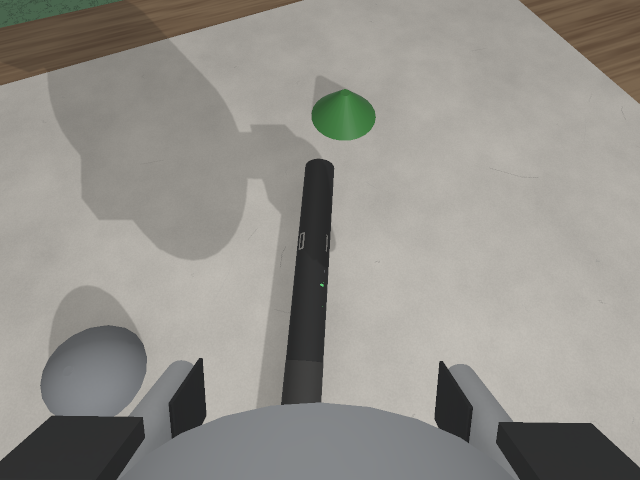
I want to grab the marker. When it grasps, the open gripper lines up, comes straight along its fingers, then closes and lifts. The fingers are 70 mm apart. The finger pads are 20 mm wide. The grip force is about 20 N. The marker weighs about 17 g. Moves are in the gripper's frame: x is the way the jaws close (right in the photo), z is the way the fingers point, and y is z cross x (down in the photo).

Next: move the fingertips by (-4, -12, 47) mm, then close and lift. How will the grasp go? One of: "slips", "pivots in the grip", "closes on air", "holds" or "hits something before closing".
holds

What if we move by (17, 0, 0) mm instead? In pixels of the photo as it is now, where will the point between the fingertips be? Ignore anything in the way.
(376, 389)

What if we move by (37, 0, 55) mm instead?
(400, 313)

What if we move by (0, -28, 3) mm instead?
(321, 298)

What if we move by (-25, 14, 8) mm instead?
(246, 409)
